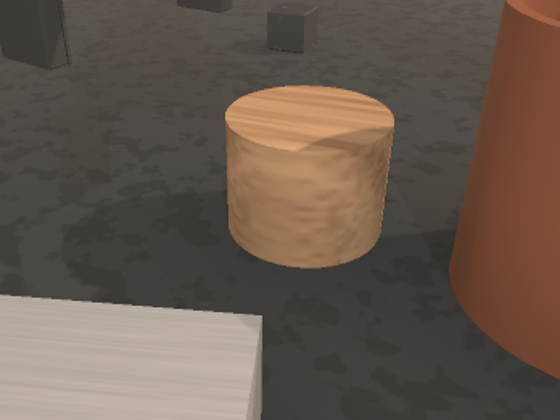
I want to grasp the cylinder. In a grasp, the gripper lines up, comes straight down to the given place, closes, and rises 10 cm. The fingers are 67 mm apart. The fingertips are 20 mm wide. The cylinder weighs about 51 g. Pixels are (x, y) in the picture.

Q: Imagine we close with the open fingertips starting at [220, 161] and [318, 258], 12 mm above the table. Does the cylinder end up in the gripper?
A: Yes.
